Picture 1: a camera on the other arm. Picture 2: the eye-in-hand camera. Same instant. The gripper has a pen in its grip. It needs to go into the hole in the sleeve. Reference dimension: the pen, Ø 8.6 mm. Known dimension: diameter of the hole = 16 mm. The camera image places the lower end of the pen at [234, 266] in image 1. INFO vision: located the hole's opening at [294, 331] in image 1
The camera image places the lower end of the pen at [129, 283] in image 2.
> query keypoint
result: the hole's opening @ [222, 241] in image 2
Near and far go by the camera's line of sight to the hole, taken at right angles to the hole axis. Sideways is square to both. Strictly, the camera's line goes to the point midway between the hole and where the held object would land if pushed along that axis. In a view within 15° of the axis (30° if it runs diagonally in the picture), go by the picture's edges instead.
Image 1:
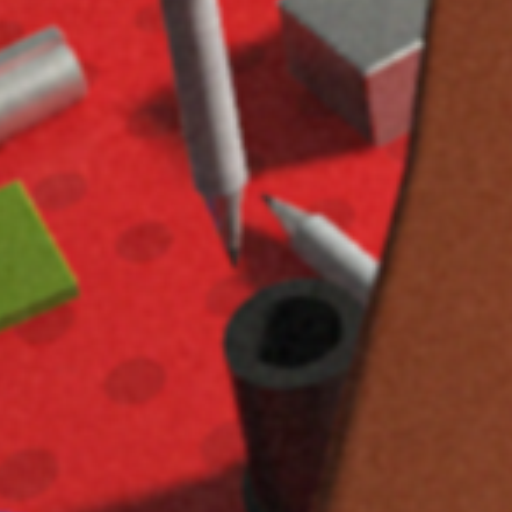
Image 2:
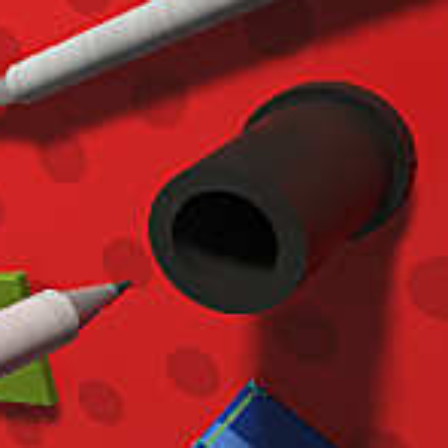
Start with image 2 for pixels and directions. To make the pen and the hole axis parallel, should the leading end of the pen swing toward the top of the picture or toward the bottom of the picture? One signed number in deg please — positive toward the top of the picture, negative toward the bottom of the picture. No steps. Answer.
8
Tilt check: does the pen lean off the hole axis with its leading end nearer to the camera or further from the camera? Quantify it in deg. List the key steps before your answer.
Leading end at [129, 283]
20 mm back along its center line: [38, 325]
If it were straight, that would be at [59, 336]
The difference has a component of 10.6 px further from the camera
At about 5.14 px/mm, that's 10.6 / 5.14 = 2.1 mm
Its tail end leans asin(2.1 / 20) = 6° that way, so its leading end points nearer to the camera
Answer: Nearer, 6 degrees
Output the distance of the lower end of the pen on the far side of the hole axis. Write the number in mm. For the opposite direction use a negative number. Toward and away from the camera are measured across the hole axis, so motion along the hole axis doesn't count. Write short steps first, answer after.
Image 2: leading end at [129, 283], hole at [222, 241]
Image 1: leading end at [234, 266], hole at [294, 331]
Let g be the gap along the axis, d the offset away from image 2's camera, and s the offset downward in image 2
s ≈ -3.6 mm
In image 2 it looks 14.3 mm out along the axis: 0.54 g + 0.84 d + 0.02 s = 14.3
In image 1 it looks -7.6 mm across the axis (right is positive): -0.76 d - 0.65 s = -7.6
Solving: g = 6.3 mm, d = 13.1 mm
Answer: 13.1
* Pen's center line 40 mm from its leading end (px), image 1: [196, 54]
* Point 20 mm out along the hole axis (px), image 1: [277, 242]
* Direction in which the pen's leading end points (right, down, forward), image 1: [0.09, 0.92, 0.39]
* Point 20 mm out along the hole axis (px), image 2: [157, 293]
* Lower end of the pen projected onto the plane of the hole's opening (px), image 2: [149, 267]
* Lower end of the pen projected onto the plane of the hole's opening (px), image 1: [240, 293]
